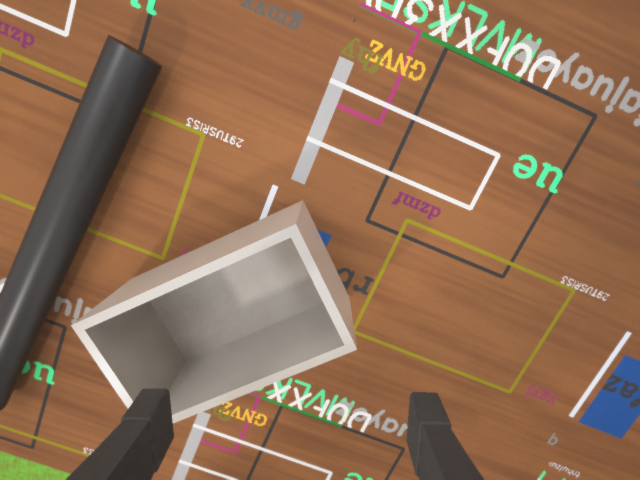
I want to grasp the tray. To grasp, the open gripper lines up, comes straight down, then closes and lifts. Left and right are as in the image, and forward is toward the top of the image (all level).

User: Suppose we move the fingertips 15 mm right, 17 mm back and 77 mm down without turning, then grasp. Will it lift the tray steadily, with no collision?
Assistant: No
